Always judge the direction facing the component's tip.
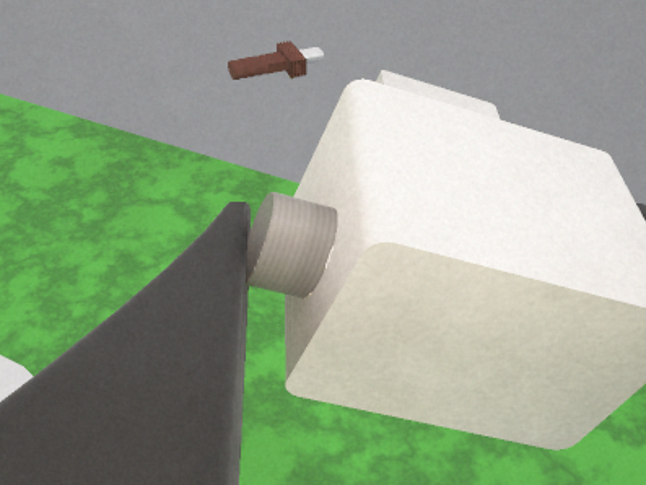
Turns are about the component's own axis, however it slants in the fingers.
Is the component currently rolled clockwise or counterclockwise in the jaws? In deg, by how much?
Counterclockwise, 18.7 deg
